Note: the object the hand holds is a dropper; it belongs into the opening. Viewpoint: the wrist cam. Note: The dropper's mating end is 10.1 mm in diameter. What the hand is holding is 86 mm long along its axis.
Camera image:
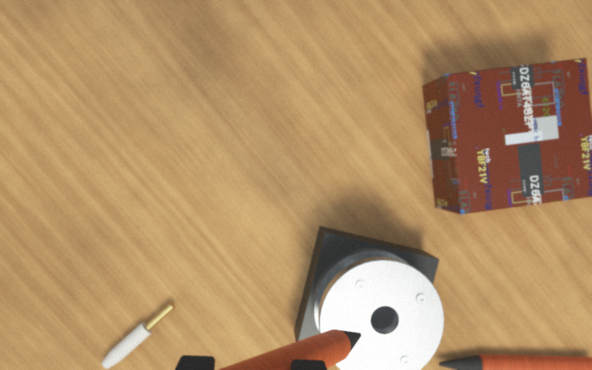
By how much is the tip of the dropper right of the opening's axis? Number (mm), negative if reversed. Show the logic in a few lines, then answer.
Tip at (359, 335), opening at (384, 320)
Gap along the axis ≈ 24.7 mm
Pushed straight in, it lands at (348, 314)
Its miss has a component of 36.8 px left
Scale that way ≈ 2.32 px/mm
Offset = 36.8 / 2.32 = 15.9 mm
=> -15.9
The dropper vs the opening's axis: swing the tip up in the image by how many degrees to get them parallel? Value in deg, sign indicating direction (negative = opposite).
9
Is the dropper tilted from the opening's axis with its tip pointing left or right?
right
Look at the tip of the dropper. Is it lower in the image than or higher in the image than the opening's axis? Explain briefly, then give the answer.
Tip at (359, 335), opening at (384, 320)
Gap along the axis ≈ 24.7 mm
Pushed straight in, it lands at (348, 314)
Its miss has a component of 6.4 px up in the image
Scale that way ≈ 2.31 px/mm
Offset = 6.4 / 2.31 = 2.8 mm
=> higher
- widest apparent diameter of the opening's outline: 30 px
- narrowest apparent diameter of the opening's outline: 29 px
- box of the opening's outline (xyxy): [370, 305, 399, 334]
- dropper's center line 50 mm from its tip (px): (298, 361)
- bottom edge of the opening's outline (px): (384, 334)
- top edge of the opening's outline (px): (384, 305)
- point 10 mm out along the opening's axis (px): (390, 328)
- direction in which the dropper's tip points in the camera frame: [0.46, 0.11, 0.88]
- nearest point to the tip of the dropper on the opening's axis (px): (400, 341)
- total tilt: 33 deg
